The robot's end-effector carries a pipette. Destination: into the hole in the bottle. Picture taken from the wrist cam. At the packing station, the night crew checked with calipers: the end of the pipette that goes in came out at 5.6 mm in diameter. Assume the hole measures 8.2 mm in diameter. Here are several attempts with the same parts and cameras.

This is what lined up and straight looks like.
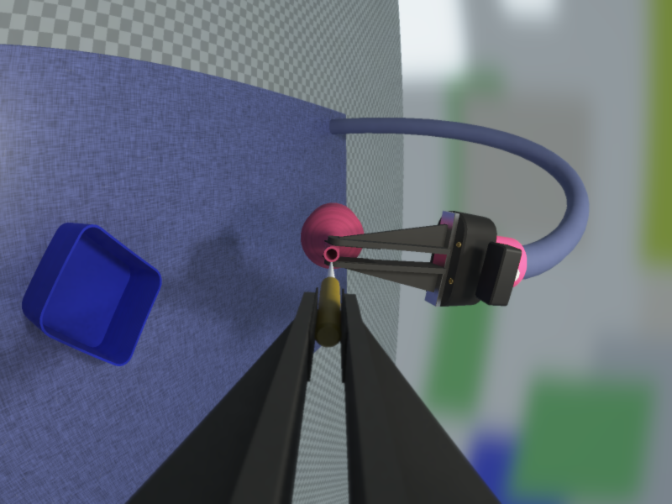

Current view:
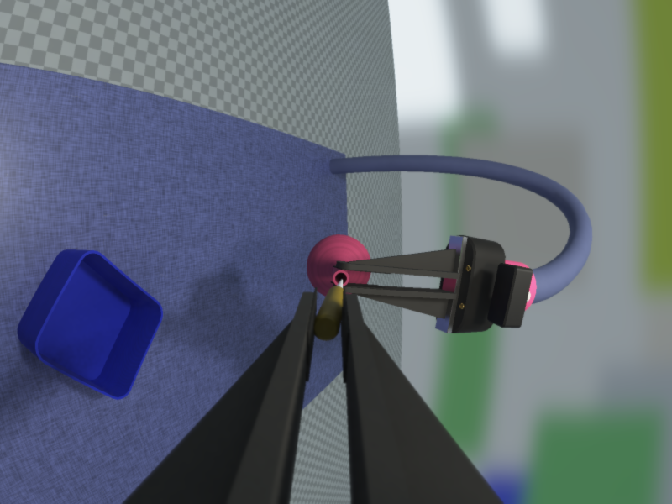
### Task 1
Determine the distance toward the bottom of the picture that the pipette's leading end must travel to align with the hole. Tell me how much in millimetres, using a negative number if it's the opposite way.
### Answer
+1.4
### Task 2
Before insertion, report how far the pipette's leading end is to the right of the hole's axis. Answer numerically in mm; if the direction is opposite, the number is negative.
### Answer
+0.1
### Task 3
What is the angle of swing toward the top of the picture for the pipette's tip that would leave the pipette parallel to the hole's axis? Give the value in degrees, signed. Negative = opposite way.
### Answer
0
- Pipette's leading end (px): [341, 280]
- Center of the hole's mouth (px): [341, 278]
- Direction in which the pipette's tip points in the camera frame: [0.08, -0.05, 1.00]
